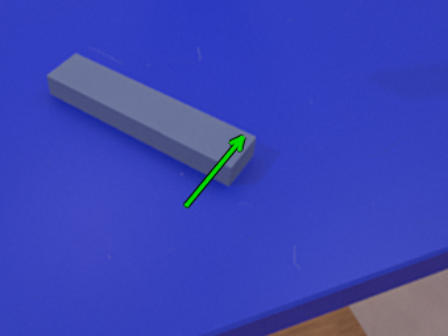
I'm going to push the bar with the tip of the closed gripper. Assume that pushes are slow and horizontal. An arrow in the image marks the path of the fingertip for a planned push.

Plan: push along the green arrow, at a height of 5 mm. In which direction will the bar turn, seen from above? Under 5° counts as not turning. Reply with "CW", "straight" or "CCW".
CCW
